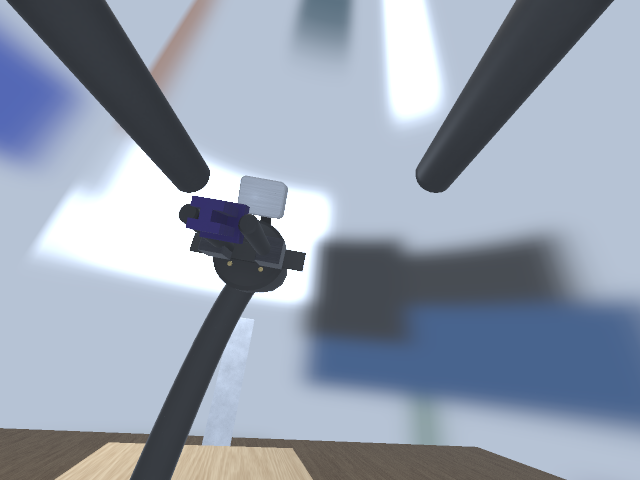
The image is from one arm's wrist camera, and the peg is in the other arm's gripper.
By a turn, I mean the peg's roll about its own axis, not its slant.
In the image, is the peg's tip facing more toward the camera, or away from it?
toward
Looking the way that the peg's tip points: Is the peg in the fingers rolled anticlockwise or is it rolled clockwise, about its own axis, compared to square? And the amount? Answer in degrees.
0°
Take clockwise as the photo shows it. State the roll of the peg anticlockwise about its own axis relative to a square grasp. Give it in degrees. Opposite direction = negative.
0
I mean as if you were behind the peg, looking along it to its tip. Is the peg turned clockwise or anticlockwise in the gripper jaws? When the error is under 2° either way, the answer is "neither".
neither
